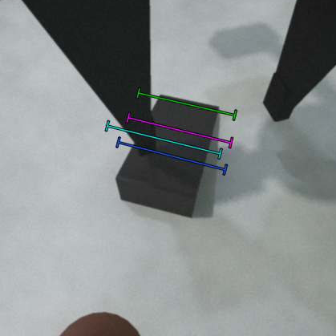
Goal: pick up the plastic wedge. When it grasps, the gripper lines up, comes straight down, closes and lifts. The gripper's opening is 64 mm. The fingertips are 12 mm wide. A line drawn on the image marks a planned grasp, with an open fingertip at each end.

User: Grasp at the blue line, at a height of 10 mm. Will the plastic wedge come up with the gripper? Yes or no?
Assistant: Yes
